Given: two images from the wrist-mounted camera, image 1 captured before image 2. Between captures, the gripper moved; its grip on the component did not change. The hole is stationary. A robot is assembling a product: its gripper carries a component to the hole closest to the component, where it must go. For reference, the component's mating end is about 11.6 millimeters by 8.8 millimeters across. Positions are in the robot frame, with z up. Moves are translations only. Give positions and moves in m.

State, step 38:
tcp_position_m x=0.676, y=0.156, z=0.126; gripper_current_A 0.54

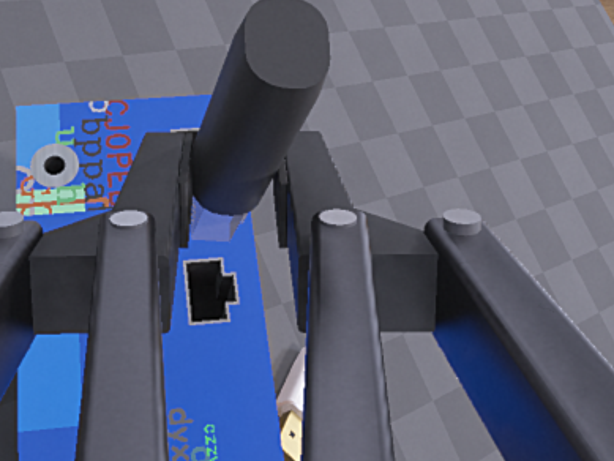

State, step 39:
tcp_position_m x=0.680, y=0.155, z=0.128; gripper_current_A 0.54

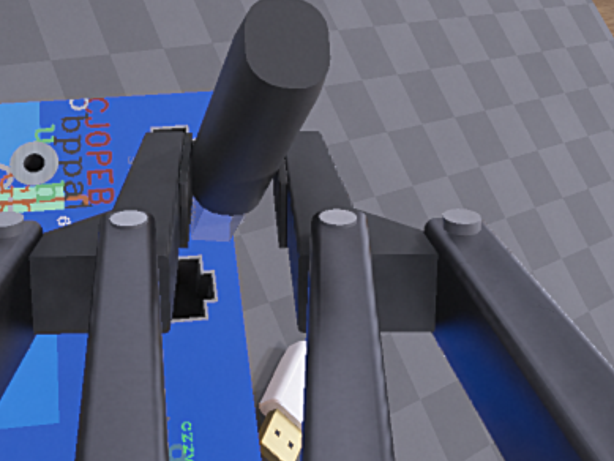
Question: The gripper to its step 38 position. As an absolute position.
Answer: x=0.676, y=0.156, z=0.126
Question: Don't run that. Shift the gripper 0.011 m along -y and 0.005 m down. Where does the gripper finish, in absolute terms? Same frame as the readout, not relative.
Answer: x=0.680, y=0.144, z=0.123
